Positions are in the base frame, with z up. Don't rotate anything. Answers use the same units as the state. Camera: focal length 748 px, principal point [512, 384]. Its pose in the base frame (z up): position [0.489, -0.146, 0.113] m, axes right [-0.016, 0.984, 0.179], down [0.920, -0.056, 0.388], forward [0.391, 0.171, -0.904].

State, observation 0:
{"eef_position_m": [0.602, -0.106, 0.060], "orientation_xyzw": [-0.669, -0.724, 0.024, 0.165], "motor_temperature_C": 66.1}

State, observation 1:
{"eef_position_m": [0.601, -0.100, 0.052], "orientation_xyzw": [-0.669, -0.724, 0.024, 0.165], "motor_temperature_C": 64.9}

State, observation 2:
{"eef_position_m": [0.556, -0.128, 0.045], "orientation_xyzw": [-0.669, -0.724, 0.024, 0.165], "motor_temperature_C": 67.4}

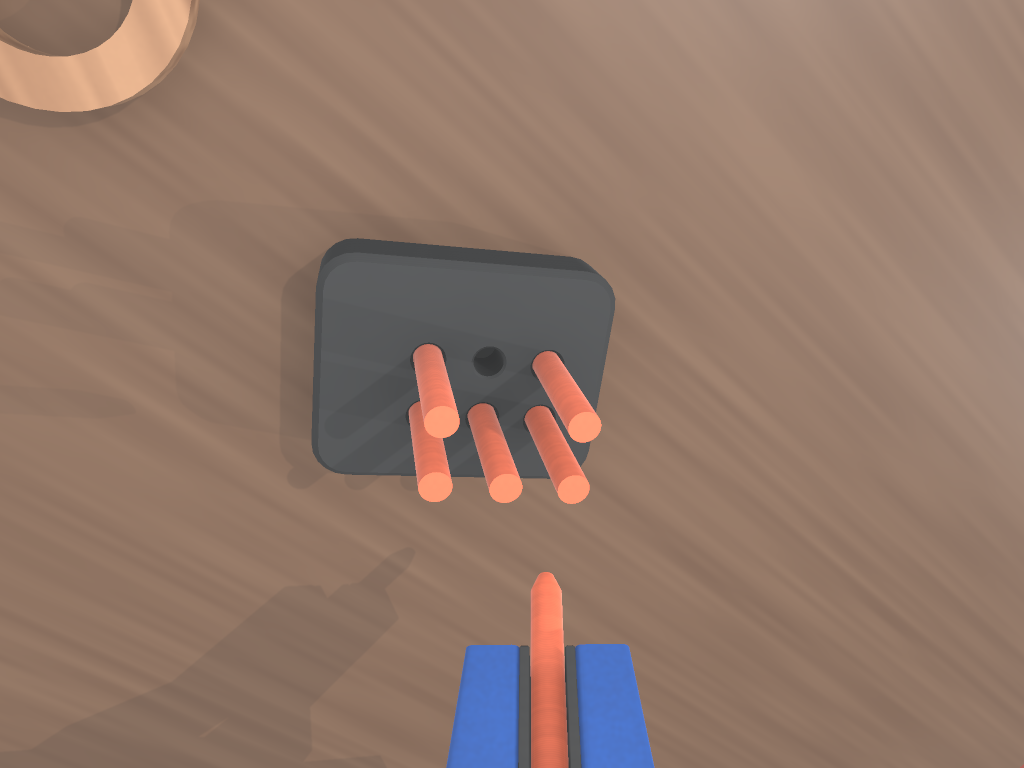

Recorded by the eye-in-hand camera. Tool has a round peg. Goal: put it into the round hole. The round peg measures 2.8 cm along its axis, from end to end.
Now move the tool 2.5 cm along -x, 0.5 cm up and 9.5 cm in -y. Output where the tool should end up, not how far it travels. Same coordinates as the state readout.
[0.531, -0.223, 0.050]
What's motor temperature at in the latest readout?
67.4 C
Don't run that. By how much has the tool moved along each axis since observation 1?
[-0.045, -0.028, -0.007]
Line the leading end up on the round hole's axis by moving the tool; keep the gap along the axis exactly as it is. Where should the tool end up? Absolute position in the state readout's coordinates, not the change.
[0.531, -0.133, 0.045]
